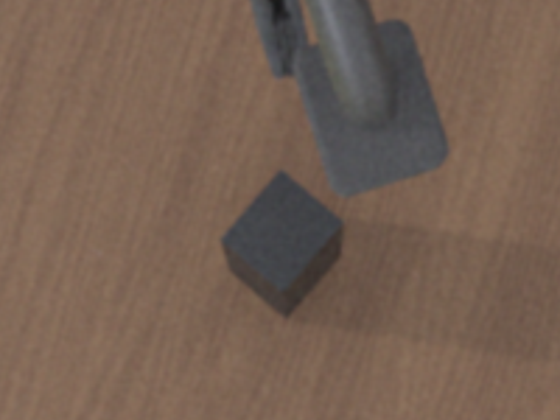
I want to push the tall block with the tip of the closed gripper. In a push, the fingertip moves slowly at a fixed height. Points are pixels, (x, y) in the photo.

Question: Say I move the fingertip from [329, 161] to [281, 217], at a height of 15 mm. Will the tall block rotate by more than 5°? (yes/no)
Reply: yes
